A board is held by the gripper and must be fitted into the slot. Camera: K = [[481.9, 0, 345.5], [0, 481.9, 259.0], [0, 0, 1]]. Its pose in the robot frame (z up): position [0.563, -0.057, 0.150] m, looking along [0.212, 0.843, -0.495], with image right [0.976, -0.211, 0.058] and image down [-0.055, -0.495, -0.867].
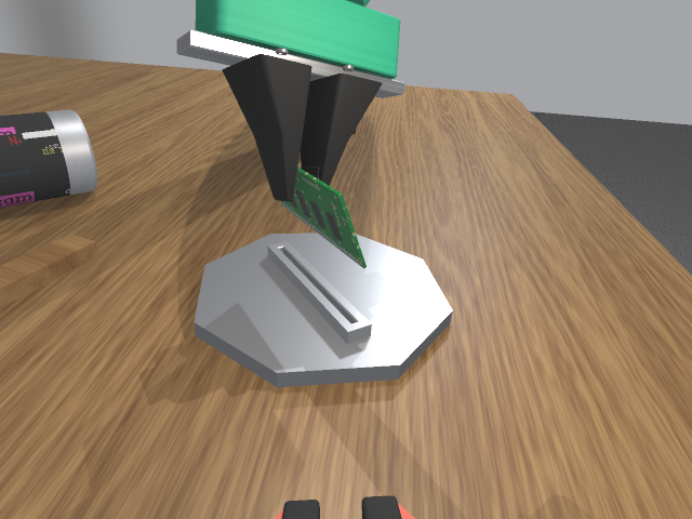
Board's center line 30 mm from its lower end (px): (300, 183)
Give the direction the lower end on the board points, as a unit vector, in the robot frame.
[0.35, 0.11, -0.93]
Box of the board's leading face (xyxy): [284, 206, 364, 267]
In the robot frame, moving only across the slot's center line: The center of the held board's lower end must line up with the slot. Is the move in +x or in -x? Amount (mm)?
-x, 2.7 mm
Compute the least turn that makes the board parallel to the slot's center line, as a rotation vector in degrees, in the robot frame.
[-7, 21, 0]
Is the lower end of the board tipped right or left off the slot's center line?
Right
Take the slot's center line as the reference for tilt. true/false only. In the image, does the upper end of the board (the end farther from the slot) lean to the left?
true
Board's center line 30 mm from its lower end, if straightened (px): (322, 175)
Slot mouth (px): (313, 280)
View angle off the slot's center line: 58°
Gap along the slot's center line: 27.0 mm
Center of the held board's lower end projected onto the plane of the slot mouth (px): (318, 279)
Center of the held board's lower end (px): (319, 233)
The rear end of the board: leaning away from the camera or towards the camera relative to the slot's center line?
Towards
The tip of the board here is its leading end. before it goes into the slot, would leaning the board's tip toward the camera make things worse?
no
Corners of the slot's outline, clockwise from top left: (279, 247), (283, 246), (356, 320), (351, 322)
